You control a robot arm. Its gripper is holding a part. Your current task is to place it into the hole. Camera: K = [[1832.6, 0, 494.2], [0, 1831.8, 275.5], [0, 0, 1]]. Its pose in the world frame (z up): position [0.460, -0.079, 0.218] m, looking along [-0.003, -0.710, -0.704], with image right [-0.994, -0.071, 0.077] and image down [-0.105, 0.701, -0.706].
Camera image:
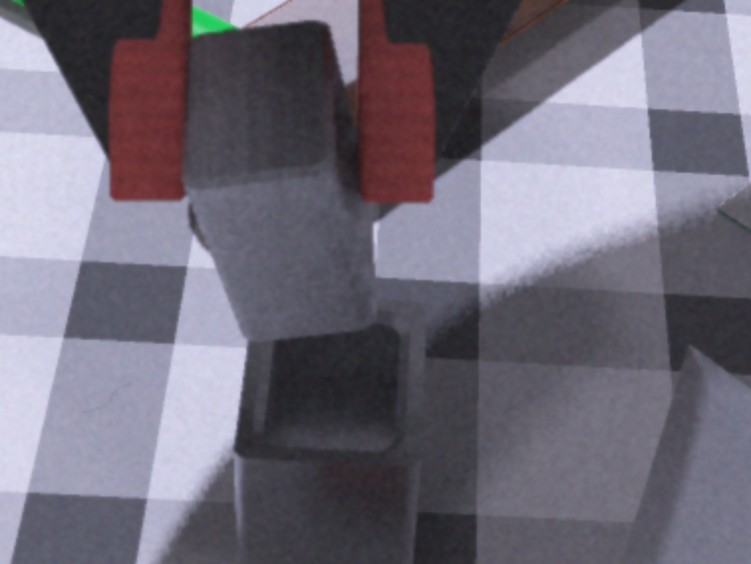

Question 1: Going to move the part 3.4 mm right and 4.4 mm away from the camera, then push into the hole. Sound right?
No. Tilt the part's top 10° right and 11° away from the camera, pivoting on its leading end. Roll it 4° clockwise, as seen from its top. Then make that move, and guide it straight in.
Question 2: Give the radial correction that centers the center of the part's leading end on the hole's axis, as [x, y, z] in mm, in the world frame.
[-2.8, -4.8, 0.0]
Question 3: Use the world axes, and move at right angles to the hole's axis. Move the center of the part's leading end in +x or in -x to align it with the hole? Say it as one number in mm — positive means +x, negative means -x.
-2.8
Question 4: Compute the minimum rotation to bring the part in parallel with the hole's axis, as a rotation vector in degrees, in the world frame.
[12, -9, 0]
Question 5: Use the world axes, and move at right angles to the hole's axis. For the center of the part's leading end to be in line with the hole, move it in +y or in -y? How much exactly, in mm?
-y, 4.8 mm
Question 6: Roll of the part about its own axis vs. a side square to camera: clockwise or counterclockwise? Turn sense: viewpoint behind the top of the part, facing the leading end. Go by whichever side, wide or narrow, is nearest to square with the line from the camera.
Clockwise
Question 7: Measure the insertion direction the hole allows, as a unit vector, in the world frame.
[0.00, 0.00, -1.00]
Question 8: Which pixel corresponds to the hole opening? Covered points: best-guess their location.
(333, 376)
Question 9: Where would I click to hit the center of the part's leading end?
(308, 263)
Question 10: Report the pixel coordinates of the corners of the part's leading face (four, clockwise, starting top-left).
(249, 203), (365, 190), (371, 326), (248, 340)
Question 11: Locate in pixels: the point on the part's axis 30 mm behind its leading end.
(260, 108)
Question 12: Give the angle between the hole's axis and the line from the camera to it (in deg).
42°
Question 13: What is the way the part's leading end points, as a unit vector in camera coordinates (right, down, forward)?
[0.09, 0.56, 0.83]
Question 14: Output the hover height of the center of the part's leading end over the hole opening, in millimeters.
25.6 mm
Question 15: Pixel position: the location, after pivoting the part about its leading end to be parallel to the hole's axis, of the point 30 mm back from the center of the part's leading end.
(310, 71)
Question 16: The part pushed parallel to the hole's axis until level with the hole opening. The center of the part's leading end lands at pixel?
(307, 401)
